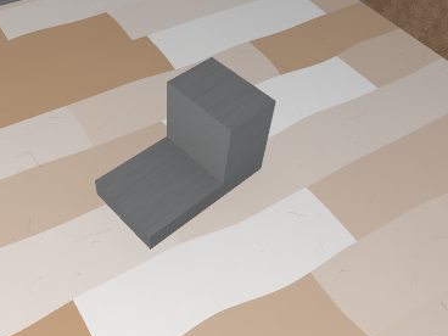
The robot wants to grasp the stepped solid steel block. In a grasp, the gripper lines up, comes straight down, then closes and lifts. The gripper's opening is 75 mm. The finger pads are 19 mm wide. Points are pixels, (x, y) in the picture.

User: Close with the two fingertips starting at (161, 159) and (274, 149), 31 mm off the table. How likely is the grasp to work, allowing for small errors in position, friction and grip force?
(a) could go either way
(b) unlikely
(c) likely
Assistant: a
